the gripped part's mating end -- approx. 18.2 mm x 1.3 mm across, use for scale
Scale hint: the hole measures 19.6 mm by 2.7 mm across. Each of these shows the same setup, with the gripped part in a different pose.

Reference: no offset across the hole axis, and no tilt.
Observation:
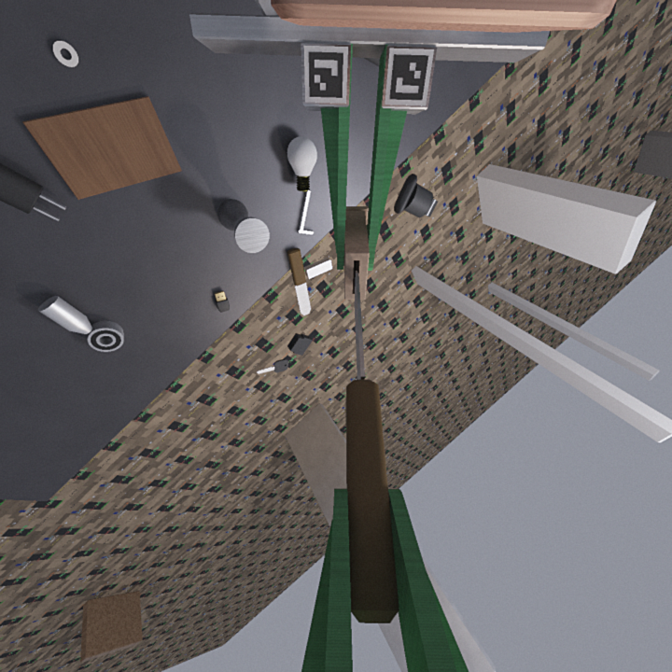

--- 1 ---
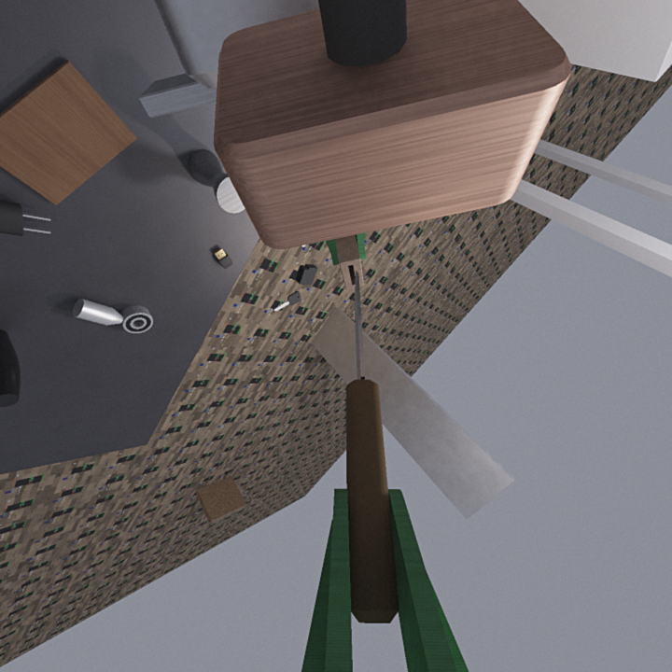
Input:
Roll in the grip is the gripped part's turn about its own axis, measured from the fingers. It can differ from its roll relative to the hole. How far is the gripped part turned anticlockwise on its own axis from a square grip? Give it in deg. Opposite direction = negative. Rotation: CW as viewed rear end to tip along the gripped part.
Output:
0
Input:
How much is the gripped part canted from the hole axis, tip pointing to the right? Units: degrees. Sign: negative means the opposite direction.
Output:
6
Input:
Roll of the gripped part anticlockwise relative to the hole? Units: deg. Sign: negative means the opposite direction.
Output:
-10
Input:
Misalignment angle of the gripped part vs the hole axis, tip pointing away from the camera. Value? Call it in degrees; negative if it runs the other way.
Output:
21

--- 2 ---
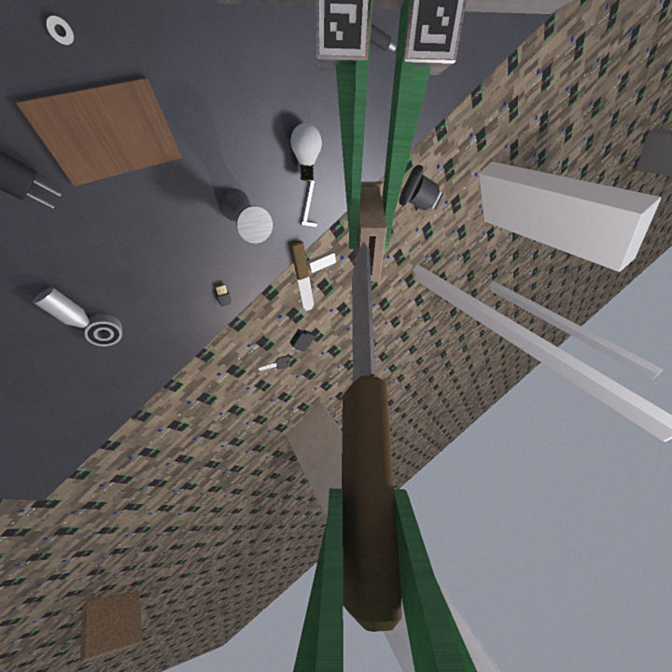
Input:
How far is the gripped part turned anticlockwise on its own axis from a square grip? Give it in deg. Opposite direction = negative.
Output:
-15
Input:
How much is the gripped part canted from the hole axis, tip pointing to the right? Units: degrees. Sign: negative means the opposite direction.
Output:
2
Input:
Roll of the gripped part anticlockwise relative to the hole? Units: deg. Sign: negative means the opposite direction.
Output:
-15
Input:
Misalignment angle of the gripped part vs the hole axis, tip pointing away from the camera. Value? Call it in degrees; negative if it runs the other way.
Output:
-10
